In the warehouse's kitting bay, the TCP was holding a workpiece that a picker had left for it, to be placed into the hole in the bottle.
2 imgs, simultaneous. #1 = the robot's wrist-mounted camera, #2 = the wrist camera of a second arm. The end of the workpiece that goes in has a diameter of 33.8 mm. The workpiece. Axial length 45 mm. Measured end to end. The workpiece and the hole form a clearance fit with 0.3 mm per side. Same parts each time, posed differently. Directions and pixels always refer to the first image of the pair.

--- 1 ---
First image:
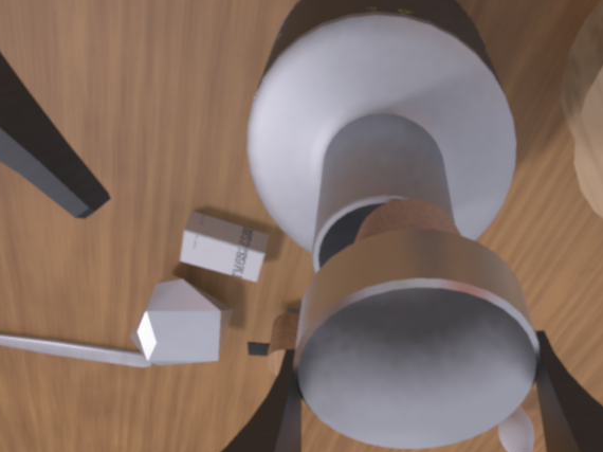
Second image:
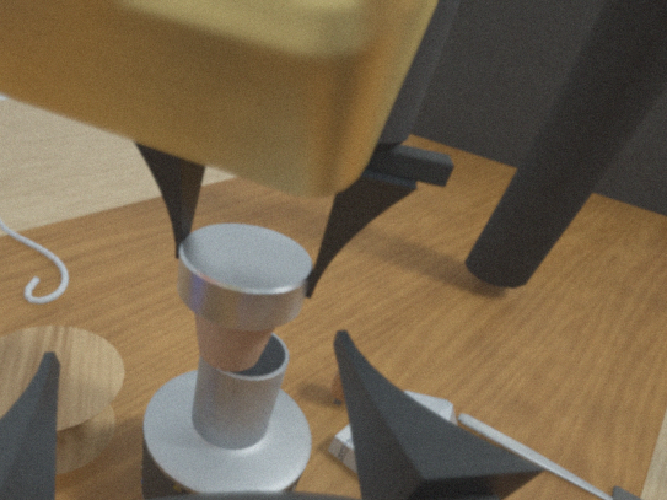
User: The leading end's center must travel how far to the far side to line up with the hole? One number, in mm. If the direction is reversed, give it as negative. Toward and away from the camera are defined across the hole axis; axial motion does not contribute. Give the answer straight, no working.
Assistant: +5.4

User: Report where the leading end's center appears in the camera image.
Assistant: (408, 245)

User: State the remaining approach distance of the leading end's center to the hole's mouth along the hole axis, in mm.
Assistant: 0.3 mm

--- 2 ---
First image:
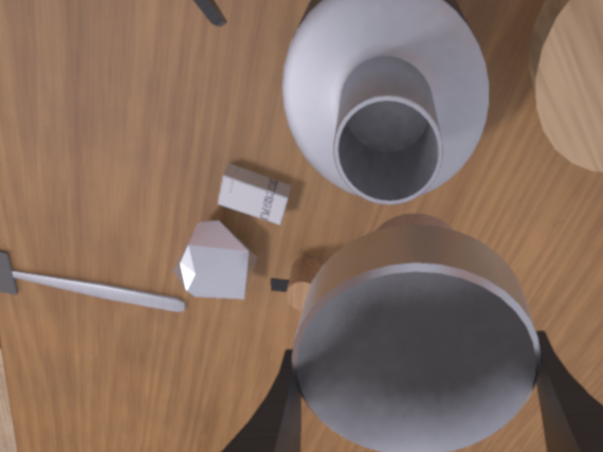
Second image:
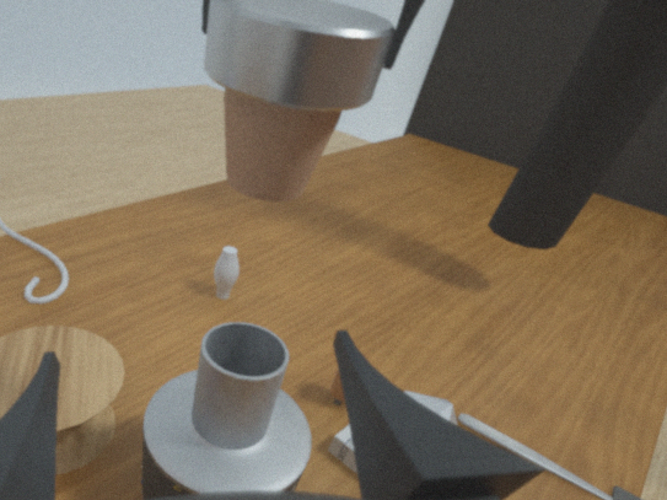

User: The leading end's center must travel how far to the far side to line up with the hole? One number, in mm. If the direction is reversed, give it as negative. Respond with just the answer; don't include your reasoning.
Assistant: +0.2

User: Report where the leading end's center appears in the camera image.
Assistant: (414, 260)

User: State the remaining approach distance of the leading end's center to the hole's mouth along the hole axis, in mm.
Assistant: 68.1 mm

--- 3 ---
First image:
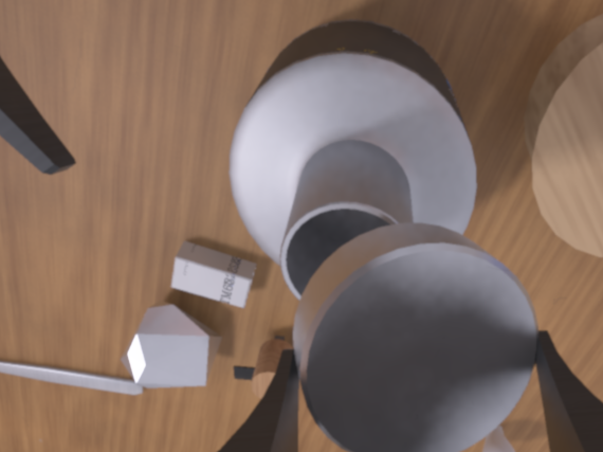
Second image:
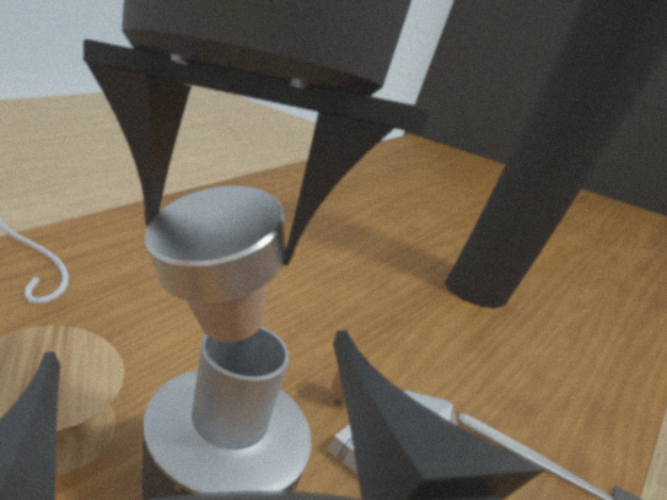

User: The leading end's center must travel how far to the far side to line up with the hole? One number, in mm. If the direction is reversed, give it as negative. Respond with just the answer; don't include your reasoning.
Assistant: +2.4

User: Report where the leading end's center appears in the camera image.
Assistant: (376, 287)

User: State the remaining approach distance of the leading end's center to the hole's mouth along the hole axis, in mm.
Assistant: 12.8 mm

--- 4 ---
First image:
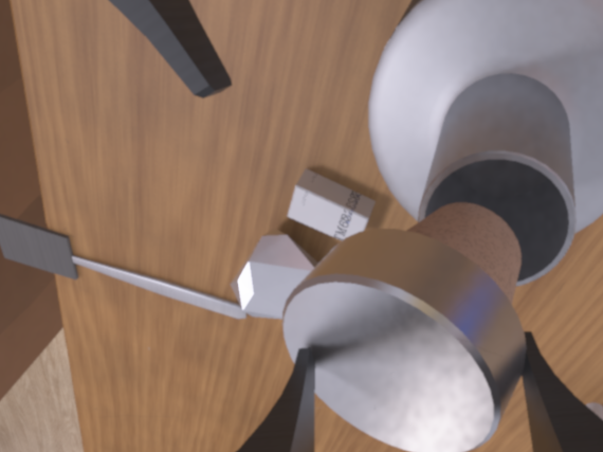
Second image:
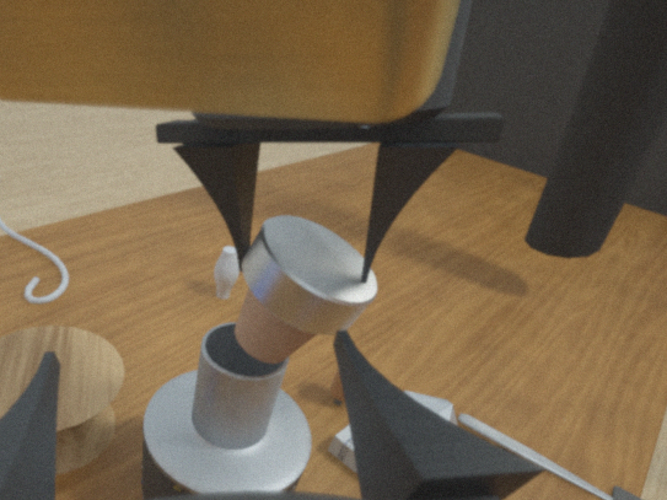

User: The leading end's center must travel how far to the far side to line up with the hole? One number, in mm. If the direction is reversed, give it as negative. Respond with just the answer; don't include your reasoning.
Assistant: -4.5

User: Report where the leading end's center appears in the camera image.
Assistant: (471, 250)

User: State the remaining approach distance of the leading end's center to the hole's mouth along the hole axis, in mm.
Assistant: 3.8 mm
